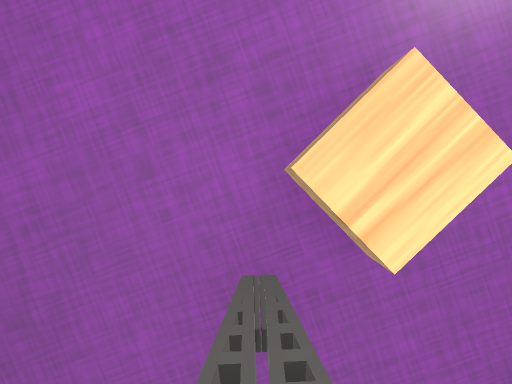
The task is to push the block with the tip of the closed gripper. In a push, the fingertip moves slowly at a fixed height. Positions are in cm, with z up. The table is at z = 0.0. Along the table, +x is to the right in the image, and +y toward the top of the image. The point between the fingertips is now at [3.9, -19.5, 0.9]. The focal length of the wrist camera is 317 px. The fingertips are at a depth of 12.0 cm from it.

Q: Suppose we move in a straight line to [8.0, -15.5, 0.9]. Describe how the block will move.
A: It slides along with almost no turn.
